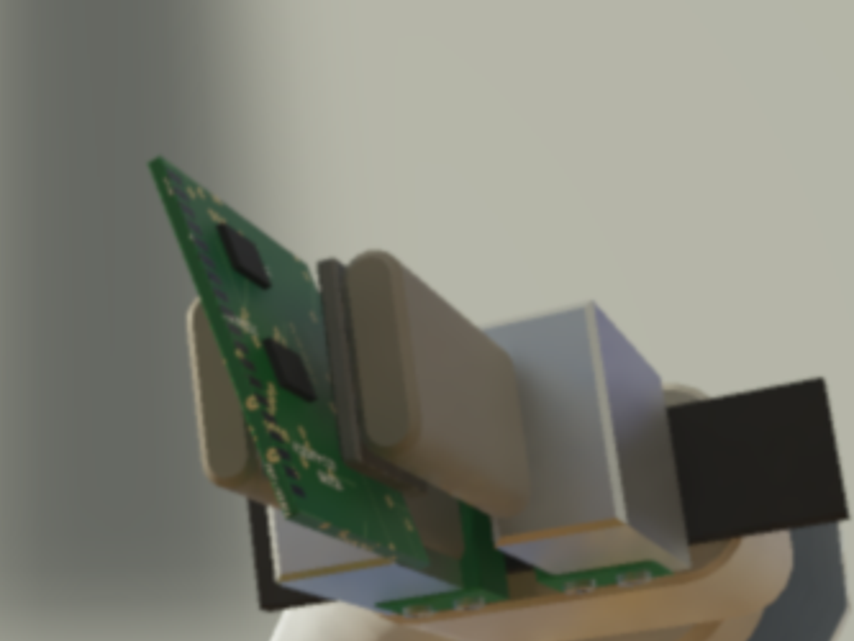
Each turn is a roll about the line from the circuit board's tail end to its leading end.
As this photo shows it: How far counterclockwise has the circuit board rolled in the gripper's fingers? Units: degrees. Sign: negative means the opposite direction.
15

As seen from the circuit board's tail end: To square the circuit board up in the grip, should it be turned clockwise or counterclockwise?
Counterclockwise

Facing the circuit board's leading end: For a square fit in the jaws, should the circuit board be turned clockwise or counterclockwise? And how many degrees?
Clockwise, 15°

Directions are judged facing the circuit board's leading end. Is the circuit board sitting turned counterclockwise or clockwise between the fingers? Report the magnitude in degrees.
Counterclockwise, 15°
